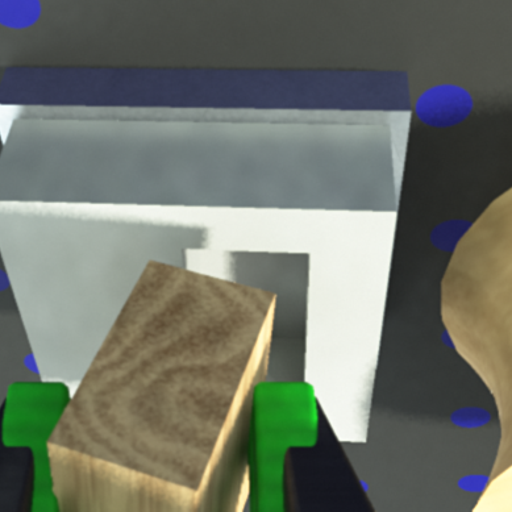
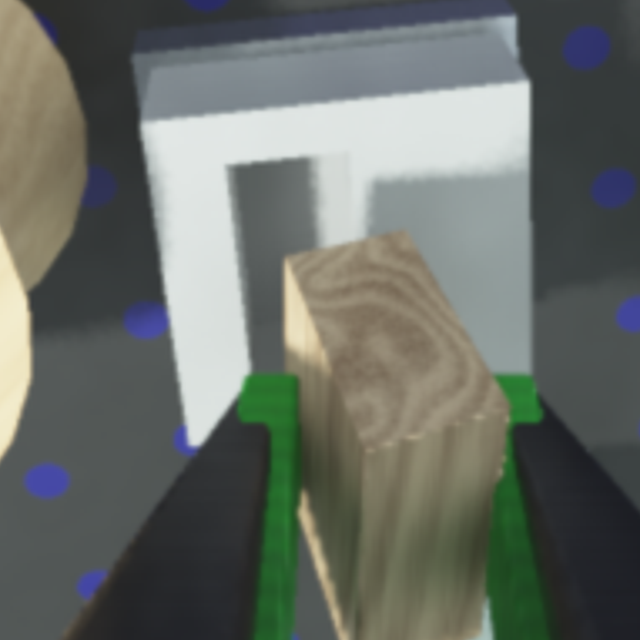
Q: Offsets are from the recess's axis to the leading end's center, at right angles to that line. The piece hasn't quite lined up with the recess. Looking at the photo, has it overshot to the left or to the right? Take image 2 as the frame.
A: It has overshot to the right.
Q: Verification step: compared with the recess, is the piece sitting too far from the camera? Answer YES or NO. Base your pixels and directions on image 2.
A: YES
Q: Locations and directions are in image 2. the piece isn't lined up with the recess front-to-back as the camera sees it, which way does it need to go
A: forward, toward the camera
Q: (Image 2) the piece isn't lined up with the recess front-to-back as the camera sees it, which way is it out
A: back, away from the camera
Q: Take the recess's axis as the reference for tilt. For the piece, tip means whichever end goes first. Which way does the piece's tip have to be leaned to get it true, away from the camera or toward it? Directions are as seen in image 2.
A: Away
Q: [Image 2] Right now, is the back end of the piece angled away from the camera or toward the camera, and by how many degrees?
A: Away from the camera, 7 degrees
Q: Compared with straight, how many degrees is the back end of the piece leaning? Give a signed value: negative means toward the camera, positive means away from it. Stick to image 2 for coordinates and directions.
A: +7°
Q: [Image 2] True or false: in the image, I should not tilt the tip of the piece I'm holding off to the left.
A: True
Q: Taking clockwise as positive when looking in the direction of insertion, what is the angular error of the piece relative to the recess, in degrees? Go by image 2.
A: 4°
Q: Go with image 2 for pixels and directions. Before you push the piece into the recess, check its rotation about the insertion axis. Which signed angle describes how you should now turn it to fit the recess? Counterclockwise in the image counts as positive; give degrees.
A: +4°
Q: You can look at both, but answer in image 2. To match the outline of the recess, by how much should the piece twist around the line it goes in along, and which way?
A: Anticlockwise, 4°.
